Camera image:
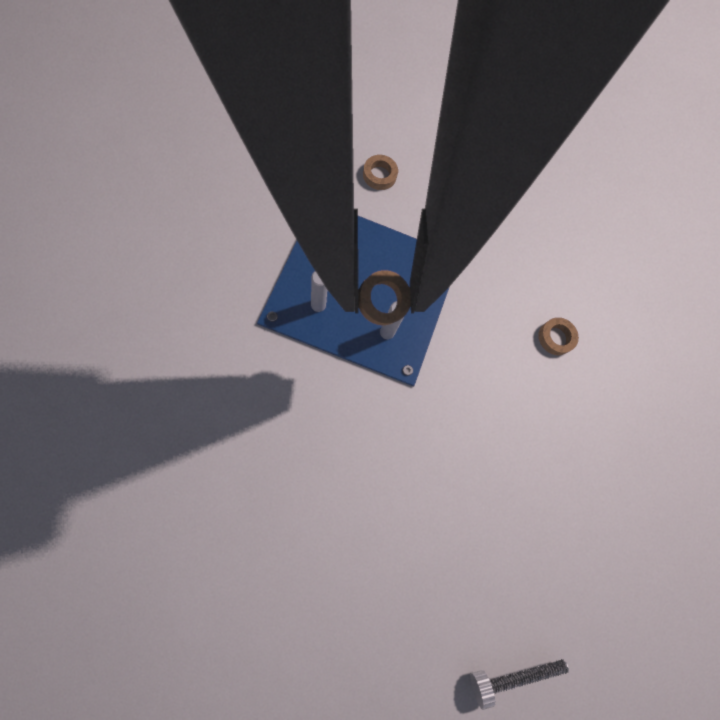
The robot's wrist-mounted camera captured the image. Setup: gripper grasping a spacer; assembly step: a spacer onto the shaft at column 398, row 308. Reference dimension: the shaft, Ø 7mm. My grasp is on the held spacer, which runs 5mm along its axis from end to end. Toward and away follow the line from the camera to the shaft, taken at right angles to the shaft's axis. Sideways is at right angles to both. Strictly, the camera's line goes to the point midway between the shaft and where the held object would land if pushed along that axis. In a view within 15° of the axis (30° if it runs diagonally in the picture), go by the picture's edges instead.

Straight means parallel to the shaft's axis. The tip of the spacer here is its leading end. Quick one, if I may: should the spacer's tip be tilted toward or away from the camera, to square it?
Toward
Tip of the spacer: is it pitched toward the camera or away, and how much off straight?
Away, 8.2°
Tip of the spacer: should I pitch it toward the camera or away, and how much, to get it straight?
Toward, 8.2°
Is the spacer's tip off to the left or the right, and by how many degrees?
The left, 12.2°
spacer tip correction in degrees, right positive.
12.2
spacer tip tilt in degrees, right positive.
-12.2
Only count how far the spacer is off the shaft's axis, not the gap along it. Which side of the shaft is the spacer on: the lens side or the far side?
the lens side
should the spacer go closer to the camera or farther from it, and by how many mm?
farther from the camera, 12.0 mm
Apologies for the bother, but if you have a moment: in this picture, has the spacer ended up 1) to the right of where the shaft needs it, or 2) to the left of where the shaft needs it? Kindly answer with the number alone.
2
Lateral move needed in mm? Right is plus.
7.2 mm
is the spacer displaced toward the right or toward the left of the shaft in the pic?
toward the left
